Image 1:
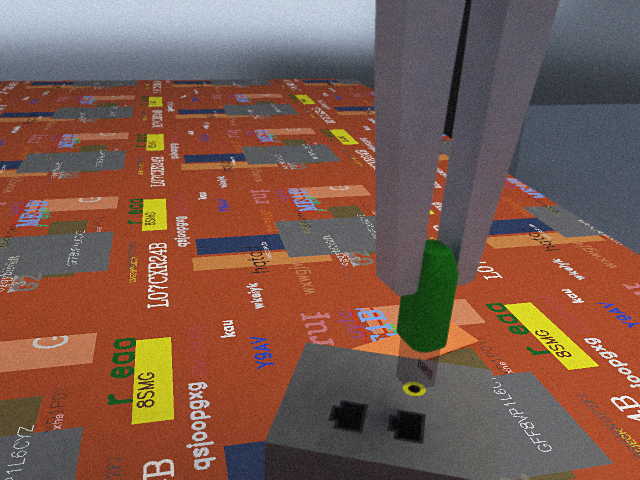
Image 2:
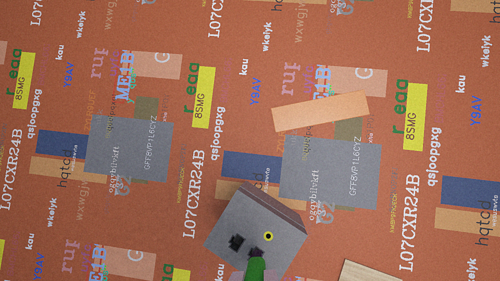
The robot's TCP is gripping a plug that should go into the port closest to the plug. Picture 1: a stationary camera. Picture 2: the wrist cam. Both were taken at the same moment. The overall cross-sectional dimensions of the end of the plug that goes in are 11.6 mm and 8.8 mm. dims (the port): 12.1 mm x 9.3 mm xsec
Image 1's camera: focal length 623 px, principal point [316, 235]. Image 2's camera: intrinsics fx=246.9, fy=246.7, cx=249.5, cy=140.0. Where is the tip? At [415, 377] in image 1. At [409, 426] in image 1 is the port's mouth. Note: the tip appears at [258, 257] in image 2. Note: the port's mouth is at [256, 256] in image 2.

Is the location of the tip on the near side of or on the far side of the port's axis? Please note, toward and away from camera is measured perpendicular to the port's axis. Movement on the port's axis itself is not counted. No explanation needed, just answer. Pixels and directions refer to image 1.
far side

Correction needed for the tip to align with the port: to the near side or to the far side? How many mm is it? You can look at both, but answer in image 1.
5.6 mm to the near side

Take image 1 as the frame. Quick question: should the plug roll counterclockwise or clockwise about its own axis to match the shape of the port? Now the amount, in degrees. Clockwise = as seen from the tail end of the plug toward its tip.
37° clockwise

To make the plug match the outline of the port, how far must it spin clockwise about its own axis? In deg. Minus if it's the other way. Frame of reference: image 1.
37

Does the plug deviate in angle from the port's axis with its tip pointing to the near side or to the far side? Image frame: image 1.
far side

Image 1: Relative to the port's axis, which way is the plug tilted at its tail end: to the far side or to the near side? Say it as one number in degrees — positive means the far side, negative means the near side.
-2

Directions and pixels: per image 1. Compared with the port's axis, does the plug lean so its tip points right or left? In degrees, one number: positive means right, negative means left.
-1

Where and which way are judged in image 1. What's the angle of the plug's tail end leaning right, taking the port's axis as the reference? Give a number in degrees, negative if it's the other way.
1

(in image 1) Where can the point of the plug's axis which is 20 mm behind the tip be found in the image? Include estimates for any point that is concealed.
[423, 324]

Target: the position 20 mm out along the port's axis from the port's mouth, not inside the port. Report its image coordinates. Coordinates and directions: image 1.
[416, 373]

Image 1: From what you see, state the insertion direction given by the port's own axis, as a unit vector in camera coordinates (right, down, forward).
[-0.03, 0.92, 0.40]

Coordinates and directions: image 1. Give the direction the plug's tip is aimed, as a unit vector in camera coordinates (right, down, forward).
[-0.05, 0.89, 0.44]

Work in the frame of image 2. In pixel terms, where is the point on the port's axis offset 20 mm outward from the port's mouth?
[254, 266]

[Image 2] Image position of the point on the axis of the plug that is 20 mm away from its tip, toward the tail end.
[256, 270]

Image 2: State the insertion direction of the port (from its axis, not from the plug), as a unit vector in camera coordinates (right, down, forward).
[0.09, 0.06, 0.99]

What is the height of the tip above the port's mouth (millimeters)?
14.6

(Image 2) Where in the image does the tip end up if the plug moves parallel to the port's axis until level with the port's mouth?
[259, 250]

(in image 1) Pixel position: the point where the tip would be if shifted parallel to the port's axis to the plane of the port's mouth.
[410, 414]

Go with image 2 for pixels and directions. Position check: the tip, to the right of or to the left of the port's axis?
right
